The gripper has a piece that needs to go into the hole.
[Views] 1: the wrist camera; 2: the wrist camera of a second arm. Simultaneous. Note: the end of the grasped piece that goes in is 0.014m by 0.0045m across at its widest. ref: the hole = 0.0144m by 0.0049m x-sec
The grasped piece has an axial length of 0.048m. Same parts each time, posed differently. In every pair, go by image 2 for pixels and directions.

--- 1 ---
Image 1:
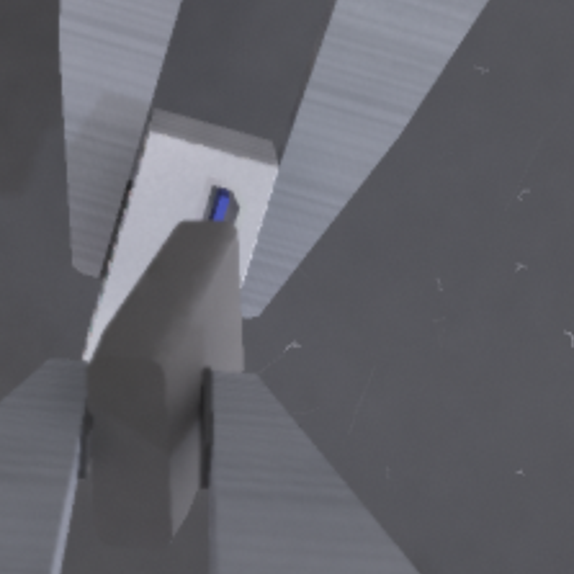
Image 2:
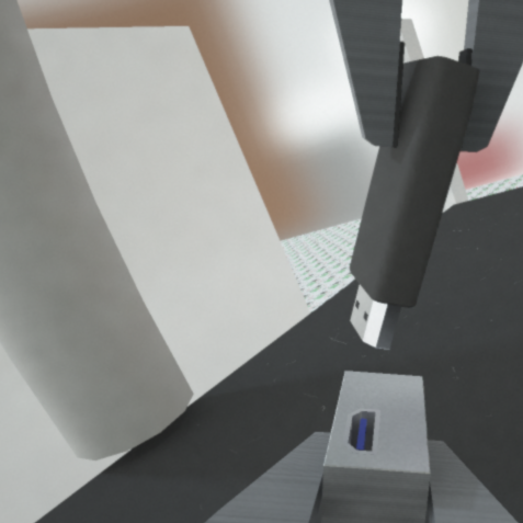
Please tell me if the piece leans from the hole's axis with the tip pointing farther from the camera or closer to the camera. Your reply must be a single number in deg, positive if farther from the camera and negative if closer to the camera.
-3

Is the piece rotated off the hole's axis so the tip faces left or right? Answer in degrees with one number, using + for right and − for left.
-11

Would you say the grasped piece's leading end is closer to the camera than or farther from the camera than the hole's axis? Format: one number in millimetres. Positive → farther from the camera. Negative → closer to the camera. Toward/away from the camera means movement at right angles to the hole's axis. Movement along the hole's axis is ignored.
-2.4

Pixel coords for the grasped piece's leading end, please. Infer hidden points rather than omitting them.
(367, 333)

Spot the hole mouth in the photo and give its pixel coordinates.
(362, 429)

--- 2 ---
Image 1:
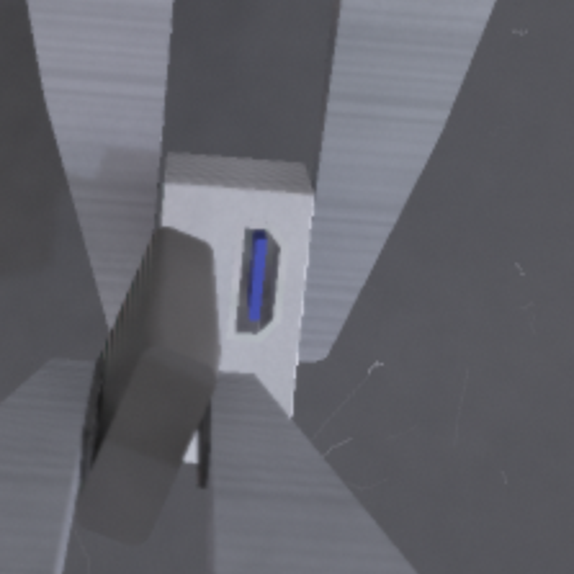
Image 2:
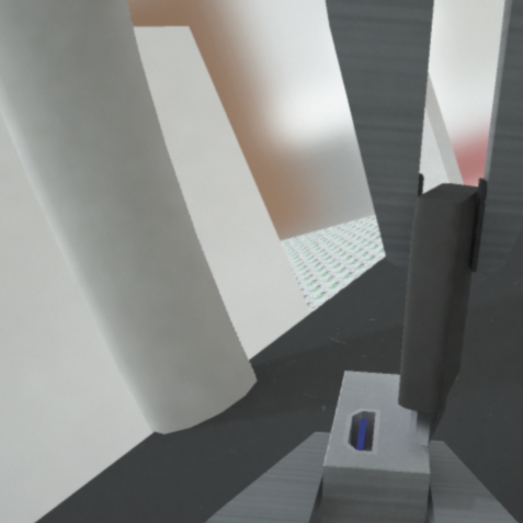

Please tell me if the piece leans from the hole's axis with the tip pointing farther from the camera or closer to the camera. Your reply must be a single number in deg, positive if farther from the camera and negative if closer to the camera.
+3

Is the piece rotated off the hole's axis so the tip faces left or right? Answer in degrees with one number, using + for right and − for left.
0

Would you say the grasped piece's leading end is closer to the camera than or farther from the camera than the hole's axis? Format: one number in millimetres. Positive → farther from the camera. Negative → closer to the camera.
+1.1

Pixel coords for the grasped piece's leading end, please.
(426, 425)

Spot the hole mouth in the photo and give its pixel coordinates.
(362, 429)

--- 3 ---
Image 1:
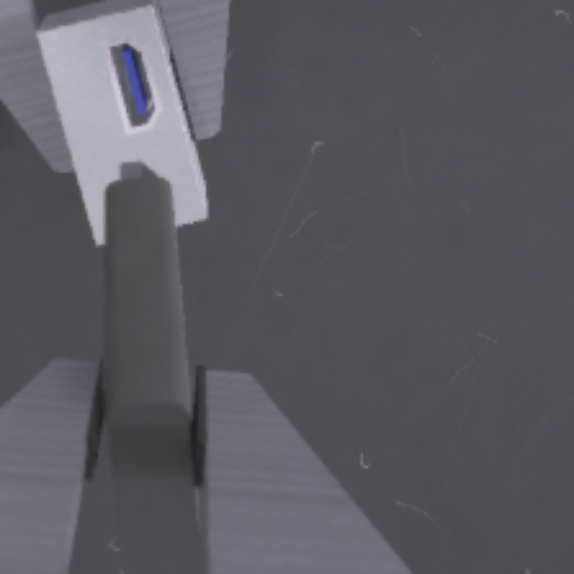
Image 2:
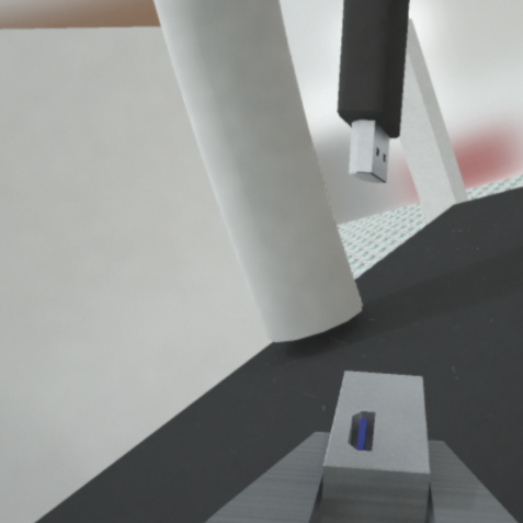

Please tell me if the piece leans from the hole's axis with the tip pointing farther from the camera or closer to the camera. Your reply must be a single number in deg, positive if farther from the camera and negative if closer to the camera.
-13

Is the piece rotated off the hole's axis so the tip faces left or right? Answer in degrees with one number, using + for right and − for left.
-1

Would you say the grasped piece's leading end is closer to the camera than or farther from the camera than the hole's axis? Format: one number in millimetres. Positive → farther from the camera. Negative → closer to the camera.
+4.5

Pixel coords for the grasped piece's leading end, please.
(367, 178)

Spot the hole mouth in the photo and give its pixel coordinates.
(362, 429)
